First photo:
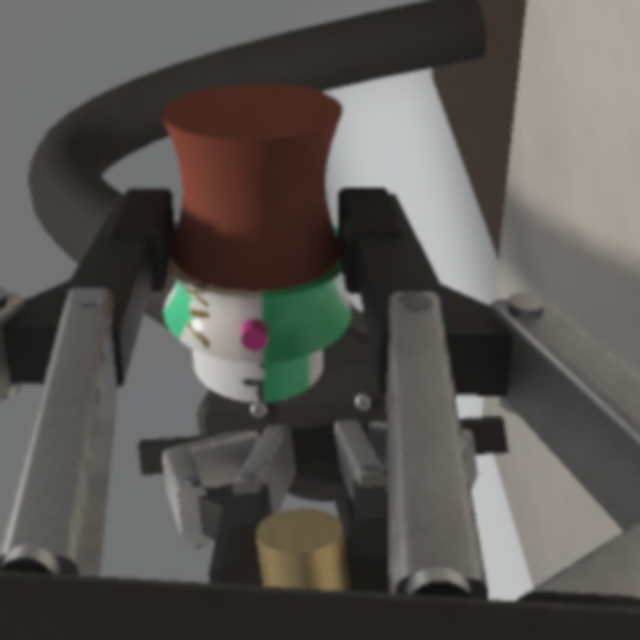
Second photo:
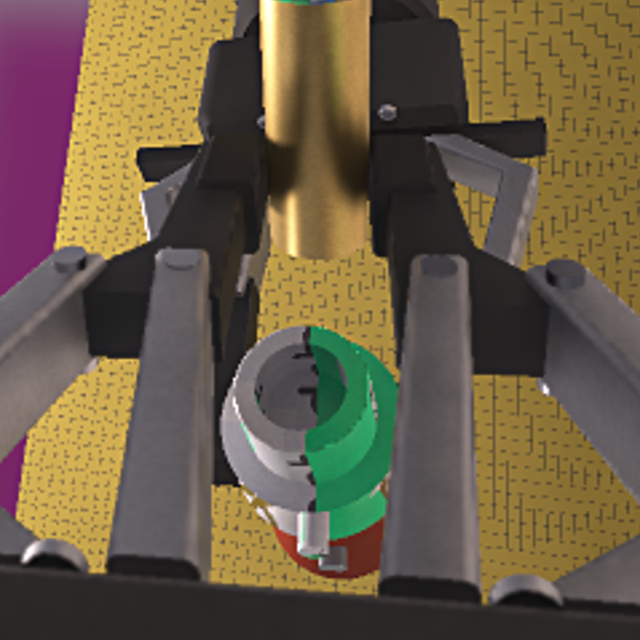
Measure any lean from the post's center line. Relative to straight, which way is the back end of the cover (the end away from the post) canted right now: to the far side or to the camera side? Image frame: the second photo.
Far side
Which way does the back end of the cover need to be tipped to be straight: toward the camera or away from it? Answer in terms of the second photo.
The back end needs to be tipped toward the camera.
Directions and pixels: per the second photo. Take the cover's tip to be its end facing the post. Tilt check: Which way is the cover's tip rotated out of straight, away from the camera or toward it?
The tip is rotated 18° toward the camera.
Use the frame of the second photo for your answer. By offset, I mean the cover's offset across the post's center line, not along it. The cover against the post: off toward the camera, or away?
toward the camera
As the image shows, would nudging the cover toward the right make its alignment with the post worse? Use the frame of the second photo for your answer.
No
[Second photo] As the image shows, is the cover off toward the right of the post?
No
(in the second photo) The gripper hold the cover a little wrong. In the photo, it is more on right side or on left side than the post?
Left side
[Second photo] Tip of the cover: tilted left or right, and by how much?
Left by 8°
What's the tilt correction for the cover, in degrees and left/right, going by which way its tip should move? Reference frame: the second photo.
8° right
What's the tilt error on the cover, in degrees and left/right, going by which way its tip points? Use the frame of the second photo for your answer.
8° left
